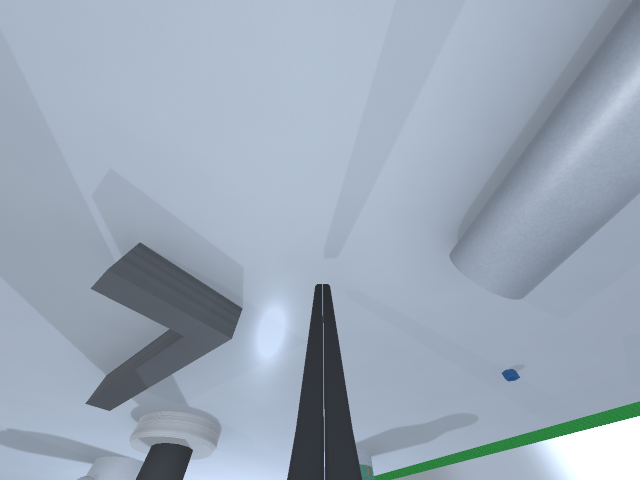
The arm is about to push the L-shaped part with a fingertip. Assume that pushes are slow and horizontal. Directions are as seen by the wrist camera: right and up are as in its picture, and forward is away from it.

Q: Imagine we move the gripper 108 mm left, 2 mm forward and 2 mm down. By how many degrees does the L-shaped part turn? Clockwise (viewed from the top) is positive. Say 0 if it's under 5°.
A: -20

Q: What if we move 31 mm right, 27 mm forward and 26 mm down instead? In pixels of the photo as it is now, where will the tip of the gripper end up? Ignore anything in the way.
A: (369, 318)
